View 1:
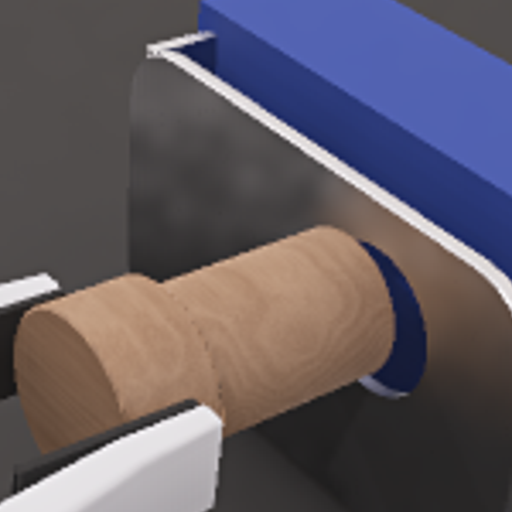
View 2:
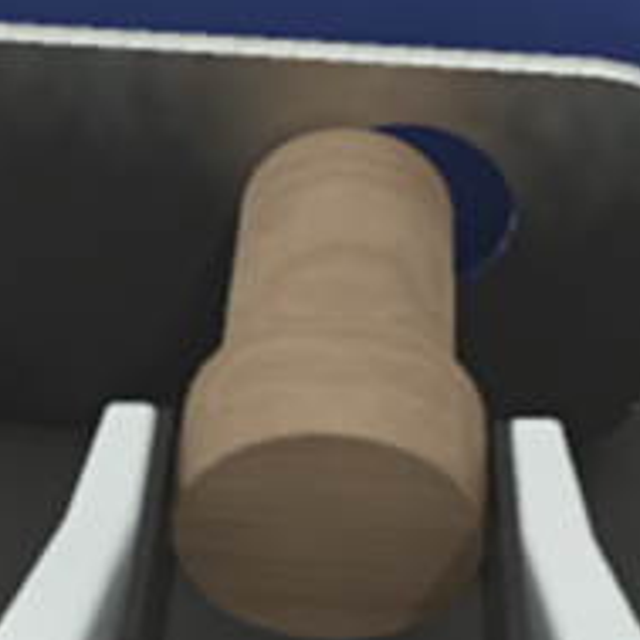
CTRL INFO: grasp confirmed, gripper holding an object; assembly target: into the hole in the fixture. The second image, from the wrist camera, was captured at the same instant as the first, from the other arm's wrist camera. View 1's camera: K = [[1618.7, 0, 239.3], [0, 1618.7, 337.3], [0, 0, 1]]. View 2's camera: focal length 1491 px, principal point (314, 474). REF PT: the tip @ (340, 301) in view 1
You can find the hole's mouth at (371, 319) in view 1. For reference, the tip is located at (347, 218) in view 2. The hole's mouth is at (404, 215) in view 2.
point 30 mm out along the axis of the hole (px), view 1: (236, 373)
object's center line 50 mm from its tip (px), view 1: (113, 391)
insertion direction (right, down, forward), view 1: [0.80, -0.31, 0.51]
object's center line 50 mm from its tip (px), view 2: (331, 486)
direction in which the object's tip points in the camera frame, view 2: [0.05, -0.72, 0.69]
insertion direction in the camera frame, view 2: [0.08, -0.74, 0.67]
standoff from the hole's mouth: 1 mm
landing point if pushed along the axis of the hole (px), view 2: (347, 215)
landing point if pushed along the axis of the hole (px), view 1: (343, 300)
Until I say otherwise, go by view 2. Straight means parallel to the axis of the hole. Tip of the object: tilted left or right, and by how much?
Left by 2°
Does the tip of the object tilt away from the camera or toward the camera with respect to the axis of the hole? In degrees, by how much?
away, 1°
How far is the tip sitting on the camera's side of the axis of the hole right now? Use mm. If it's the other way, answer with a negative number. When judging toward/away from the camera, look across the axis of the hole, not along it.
-1
